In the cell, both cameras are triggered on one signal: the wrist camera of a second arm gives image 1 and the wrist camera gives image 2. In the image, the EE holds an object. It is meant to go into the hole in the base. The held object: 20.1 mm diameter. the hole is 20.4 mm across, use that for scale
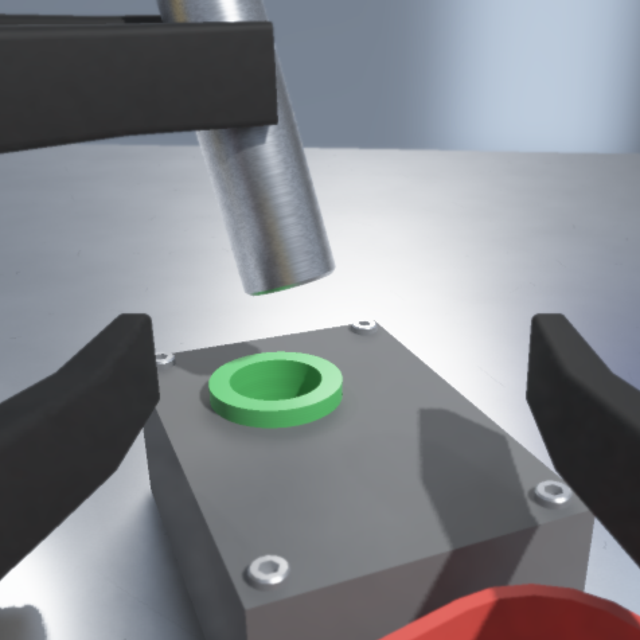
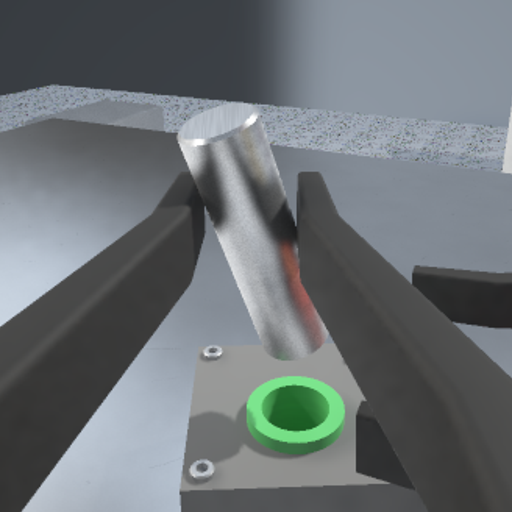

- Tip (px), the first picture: (291, 283)
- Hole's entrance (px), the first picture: (276, 379)
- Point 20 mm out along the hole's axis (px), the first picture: (271, 294)
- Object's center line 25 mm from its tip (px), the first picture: (257, 166)
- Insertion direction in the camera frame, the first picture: [-0.01, 0.90, 0.43]
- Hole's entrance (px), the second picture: (295, 406)
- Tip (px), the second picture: (296, 336)
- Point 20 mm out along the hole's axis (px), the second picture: (296, 350)
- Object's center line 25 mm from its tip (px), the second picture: (272, 271)
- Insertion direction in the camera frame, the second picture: [0.00, 0.93, 0.36]
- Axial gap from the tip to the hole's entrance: 0.0219 m
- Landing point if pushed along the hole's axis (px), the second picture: (295, 397)
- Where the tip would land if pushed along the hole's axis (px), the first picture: (295, 376)
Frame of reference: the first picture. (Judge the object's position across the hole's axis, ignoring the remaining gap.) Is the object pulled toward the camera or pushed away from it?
pushed
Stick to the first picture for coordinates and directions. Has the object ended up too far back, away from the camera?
Yes
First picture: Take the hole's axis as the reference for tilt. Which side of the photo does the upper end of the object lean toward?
The left.
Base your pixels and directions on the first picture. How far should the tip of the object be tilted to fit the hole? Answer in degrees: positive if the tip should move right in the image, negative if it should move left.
-14°
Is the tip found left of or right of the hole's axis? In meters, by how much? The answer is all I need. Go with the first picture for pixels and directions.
0.0042 m right
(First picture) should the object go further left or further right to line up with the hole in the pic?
further left
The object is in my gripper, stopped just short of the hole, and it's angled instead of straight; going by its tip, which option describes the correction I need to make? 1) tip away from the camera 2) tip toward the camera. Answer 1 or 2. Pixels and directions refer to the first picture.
1
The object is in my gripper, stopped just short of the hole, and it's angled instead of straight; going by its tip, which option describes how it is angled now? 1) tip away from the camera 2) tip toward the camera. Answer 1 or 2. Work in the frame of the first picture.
2
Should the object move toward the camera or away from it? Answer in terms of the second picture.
toward
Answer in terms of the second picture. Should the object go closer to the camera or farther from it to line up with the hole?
Closer
